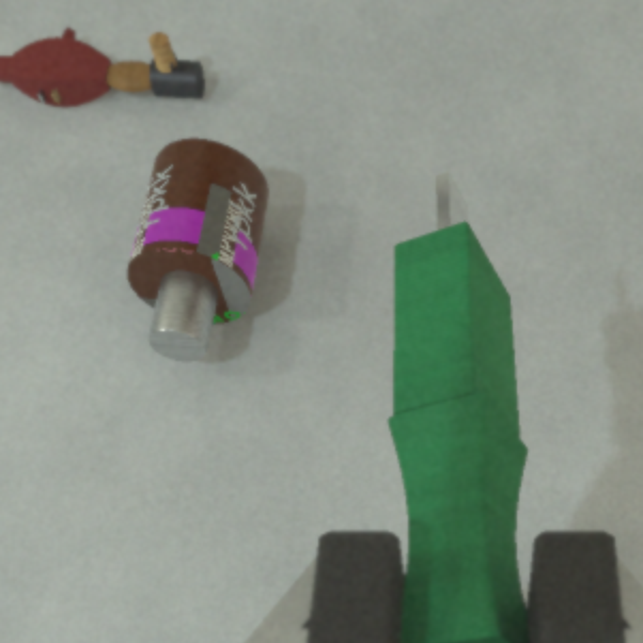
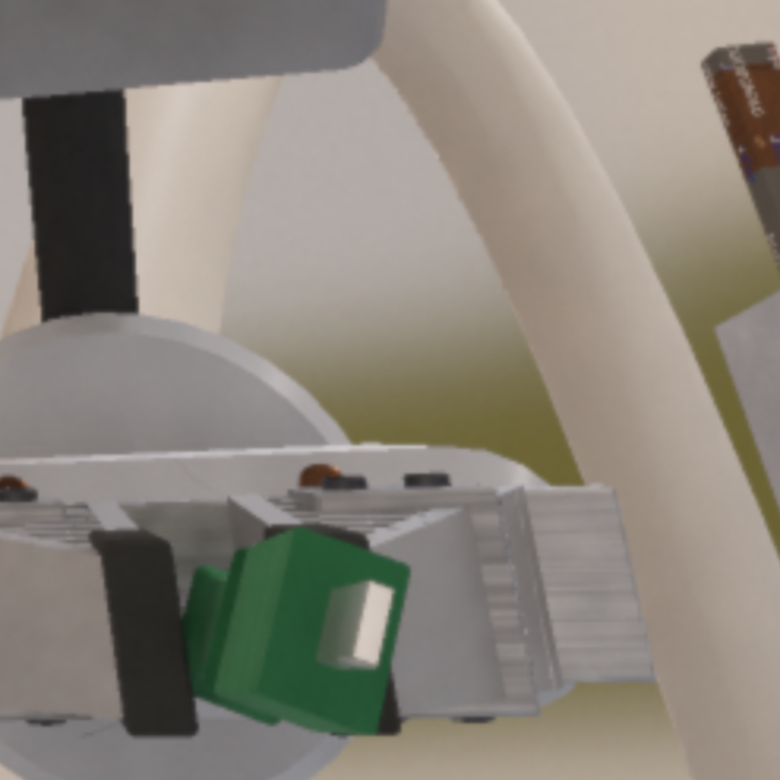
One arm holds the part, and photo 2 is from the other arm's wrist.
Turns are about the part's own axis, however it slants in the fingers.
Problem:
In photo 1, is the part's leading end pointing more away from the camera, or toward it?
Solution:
away

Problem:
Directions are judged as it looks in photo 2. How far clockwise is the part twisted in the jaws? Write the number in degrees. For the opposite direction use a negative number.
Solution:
22
